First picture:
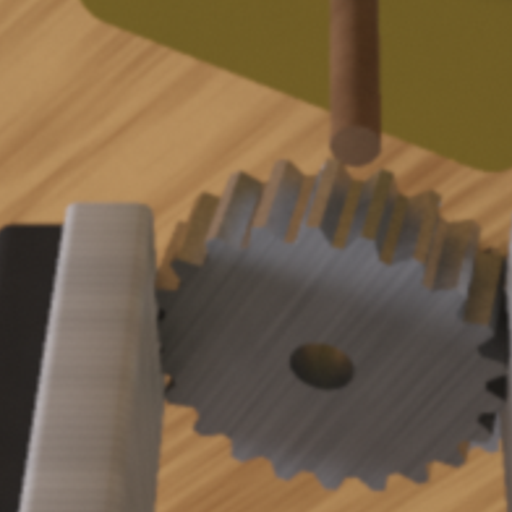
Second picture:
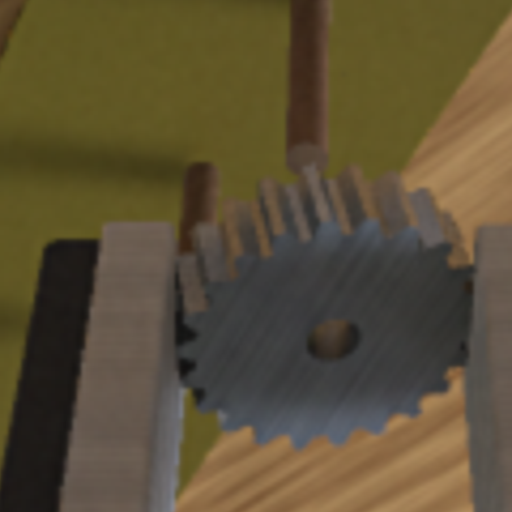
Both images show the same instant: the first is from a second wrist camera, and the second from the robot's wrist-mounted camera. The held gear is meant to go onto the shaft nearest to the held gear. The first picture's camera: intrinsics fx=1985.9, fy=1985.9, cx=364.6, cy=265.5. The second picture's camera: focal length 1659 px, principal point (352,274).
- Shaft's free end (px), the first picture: (355,146)
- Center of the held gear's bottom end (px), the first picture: (342,298)
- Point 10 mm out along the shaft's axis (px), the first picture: (356,213)
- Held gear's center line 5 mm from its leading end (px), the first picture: (330,336)
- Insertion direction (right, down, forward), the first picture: [-0.01, -0.68, 0.74]
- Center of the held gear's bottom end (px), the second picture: (317,284)
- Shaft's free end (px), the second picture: (307,160)
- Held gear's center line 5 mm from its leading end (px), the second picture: (326,315)
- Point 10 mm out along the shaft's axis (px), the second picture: (306,216)
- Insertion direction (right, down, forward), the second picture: [-0.01, -0.68, 0.73]
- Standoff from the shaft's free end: 21.4 mm
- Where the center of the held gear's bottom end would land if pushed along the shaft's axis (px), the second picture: (318,158)
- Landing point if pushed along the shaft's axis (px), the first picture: (342,148)
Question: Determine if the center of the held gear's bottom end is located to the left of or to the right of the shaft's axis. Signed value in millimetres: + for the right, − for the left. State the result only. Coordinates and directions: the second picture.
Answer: 1.3
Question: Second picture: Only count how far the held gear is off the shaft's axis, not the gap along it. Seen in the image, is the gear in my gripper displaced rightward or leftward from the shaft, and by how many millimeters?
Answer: Rightward, 1.3 mm
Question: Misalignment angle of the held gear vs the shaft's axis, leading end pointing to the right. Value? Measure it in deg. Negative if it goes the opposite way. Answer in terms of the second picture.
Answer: -11.5
